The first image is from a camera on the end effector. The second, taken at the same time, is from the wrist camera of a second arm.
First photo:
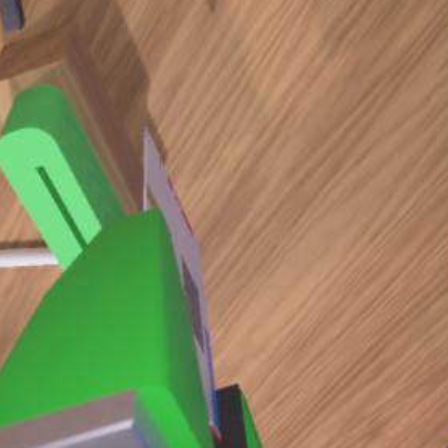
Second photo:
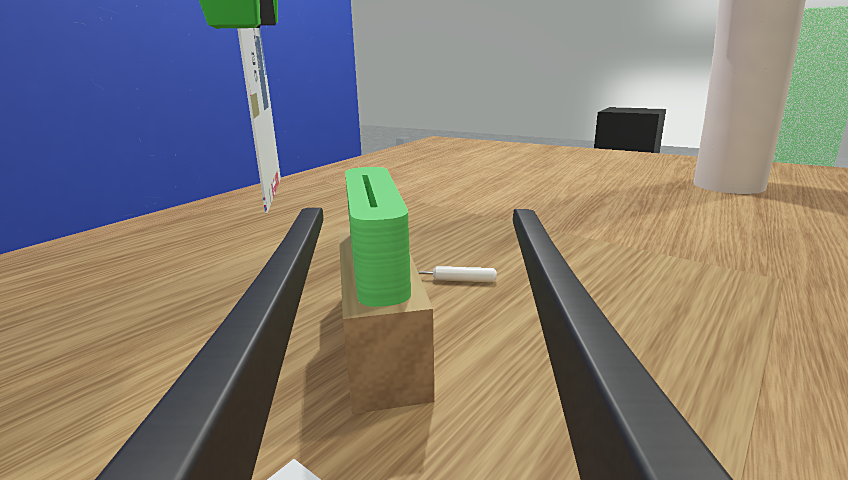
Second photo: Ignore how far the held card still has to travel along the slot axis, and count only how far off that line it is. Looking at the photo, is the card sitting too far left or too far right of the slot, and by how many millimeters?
Too far left, 40.6 mm
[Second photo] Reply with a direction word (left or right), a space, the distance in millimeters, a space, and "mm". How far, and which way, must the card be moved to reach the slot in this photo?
right 40.6 mm
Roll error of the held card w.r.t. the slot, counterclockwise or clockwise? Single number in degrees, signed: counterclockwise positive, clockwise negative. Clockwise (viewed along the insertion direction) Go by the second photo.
0
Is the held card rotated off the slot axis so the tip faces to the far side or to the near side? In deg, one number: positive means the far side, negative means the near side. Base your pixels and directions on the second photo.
0
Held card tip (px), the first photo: (173, 189)
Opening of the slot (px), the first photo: (73, 227)
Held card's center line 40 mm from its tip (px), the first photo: (178, 260)
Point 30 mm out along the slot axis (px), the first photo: (64, 281)
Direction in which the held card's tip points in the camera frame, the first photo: [-0.08, -0.55, 0.83]
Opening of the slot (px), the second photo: (368, 189)
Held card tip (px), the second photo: (273, 194)
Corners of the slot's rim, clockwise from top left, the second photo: (361, 175), (367, 174), (377, 207), (370, 207)
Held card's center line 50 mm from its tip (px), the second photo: (256, 69)
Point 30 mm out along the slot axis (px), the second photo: (364, 120)
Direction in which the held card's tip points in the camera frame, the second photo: [0.02, 0.94, 0.35]
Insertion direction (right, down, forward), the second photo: [0.02, 0.94, 0.35]
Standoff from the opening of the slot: 1.5 mm
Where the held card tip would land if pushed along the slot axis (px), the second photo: (274, 197)
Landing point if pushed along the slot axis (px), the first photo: (173, 187)
